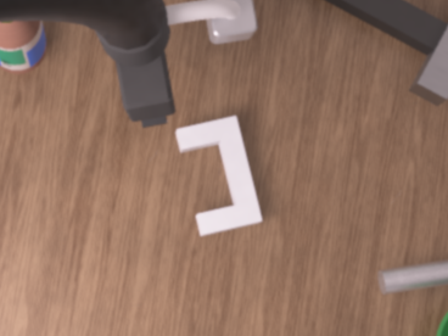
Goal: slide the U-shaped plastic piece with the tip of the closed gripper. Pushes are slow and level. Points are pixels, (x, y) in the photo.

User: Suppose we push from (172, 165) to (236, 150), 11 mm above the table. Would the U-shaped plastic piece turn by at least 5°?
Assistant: Yes
